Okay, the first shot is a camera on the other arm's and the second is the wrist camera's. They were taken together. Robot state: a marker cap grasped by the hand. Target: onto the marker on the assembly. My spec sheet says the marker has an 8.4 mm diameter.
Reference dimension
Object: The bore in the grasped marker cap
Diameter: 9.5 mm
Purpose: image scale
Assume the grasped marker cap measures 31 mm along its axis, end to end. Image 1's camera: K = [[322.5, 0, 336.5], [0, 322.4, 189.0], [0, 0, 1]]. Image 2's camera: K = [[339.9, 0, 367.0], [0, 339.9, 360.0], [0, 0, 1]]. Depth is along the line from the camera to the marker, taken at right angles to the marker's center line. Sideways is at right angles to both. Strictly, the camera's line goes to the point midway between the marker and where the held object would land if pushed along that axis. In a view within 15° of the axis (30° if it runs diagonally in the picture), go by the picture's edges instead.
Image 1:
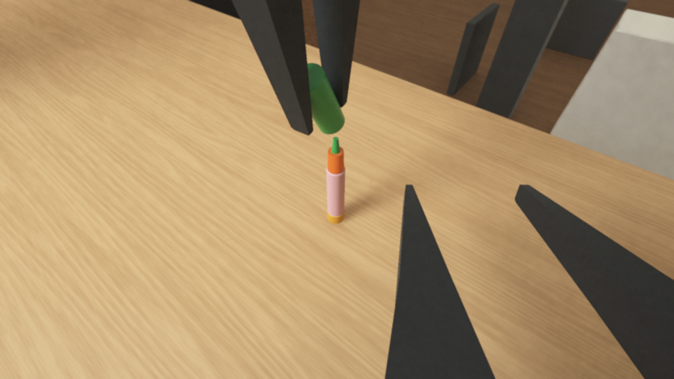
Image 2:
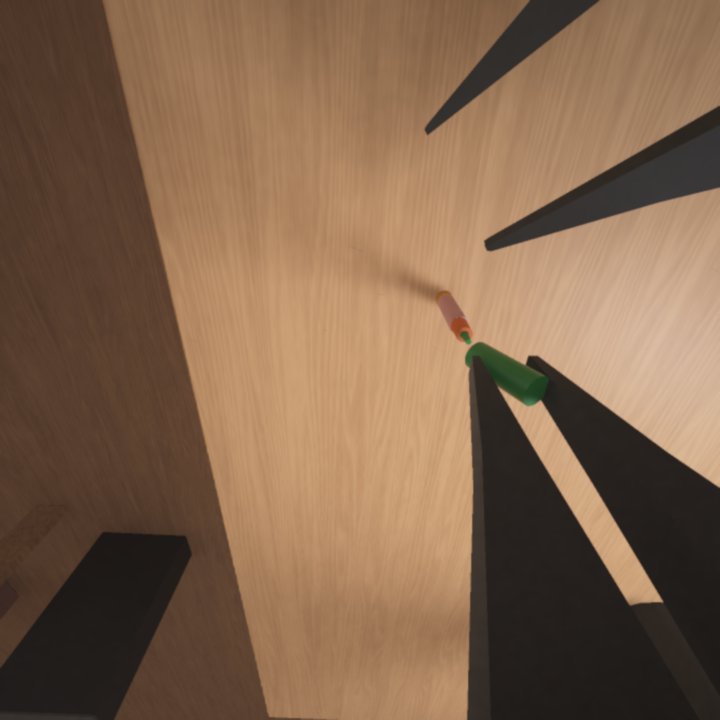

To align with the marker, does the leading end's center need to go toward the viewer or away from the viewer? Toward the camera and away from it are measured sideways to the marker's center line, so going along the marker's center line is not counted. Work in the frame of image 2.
Toward
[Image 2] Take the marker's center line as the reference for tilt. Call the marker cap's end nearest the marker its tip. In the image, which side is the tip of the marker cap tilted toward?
Left
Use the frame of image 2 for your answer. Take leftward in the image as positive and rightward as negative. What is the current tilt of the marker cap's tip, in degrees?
22.5°
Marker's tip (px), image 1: (335, 138)
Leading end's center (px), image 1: (331, 122)
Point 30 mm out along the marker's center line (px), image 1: (335, 77)
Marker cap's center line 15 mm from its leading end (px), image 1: (321, 102)
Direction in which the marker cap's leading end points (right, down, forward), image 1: [0.25, 0.32, 0.91]
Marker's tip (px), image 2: (468, 342)
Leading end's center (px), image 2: (475, 354)
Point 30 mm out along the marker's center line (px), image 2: (489, 378)
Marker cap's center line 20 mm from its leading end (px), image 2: (512, 377)
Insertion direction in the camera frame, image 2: [0.01, -0.48, 0.87]
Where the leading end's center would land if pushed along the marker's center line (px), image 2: (470, 345)
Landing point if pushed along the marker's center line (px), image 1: (331, 138)
